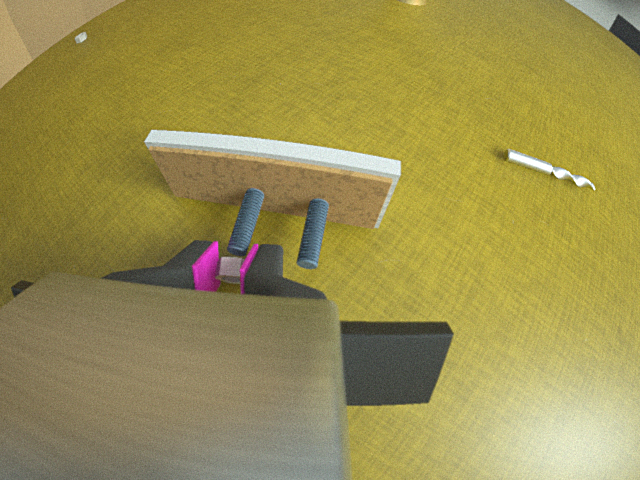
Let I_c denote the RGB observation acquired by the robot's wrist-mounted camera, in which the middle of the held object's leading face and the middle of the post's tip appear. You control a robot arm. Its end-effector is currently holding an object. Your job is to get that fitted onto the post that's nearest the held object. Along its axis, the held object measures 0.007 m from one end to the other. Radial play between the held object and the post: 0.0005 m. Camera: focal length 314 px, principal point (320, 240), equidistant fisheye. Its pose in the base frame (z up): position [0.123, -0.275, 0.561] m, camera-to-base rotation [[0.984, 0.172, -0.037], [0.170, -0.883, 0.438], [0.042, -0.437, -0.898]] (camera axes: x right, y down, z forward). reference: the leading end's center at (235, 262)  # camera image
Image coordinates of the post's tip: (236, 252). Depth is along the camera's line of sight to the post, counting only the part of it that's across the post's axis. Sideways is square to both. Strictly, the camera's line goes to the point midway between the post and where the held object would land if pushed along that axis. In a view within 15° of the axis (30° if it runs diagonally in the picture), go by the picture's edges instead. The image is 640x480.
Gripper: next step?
Tilt the object's tail end 9° left and 3° towards the camera, pivoting on its leading end. Move the object 0.7 mm left and 3.6 mm towards the camera. Then guide it straight on.
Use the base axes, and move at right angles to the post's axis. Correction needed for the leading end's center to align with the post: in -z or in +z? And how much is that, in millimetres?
3.6 mm +z
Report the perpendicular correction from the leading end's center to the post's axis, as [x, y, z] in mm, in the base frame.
[0.4, 0.0, 3.6]
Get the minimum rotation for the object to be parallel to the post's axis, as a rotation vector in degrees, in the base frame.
[-5, 0, -7]
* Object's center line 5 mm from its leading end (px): (233, 275)
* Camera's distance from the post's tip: 11.7 cm
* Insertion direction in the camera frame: [0.17, -0.88, 0.44]
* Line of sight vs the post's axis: 70°
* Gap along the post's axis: 2.7 mm
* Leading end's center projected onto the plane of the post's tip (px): (237, 255)
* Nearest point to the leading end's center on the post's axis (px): (234, 258)
